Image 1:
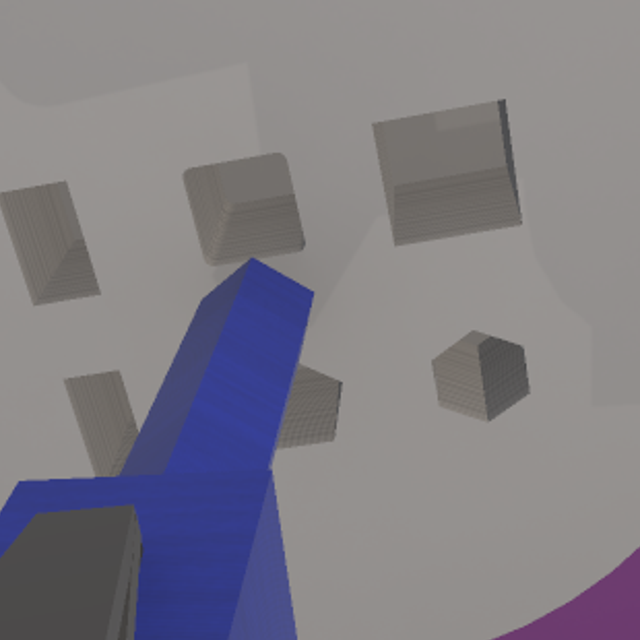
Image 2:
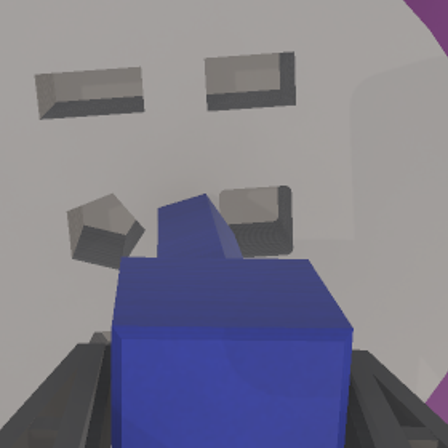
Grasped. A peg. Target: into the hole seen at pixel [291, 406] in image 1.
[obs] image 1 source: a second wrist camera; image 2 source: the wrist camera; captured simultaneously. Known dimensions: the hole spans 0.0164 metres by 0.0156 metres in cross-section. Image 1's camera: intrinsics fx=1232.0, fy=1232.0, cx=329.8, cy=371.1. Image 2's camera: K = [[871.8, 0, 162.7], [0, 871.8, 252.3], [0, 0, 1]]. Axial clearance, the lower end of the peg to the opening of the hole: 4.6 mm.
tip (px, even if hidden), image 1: (260, 311)
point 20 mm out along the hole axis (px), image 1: (281, 478)
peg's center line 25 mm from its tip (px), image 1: (231, 394)
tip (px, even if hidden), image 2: (191, 232)
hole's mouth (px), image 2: (103, 233)
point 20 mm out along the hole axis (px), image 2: (95, 263)
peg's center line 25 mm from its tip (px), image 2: (197, 266)
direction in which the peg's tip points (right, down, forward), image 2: [-0.01, -0.25, 0.97]
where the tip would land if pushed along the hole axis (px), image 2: (190, 225)
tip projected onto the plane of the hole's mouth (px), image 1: (263, 298)
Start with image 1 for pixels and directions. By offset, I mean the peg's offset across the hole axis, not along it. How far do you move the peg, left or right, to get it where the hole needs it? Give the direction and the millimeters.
7 mm right
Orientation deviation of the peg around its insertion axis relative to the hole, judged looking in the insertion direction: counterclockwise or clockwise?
clockwise
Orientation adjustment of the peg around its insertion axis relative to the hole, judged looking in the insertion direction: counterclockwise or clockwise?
counterclockwise
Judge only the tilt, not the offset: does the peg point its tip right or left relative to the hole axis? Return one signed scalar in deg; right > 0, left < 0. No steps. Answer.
3
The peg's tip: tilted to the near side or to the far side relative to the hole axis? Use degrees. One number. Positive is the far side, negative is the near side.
0
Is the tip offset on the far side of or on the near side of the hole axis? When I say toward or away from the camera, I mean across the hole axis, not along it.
near side
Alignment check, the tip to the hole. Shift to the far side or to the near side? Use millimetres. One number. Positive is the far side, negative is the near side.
17
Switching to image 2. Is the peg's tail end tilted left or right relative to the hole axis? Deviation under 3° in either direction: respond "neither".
neither
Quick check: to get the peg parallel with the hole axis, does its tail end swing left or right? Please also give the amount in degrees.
1° left
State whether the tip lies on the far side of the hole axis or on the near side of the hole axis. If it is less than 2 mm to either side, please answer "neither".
near side
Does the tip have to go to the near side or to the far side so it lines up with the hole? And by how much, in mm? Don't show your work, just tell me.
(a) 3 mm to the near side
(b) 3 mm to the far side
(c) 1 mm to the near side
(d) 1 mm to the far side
b
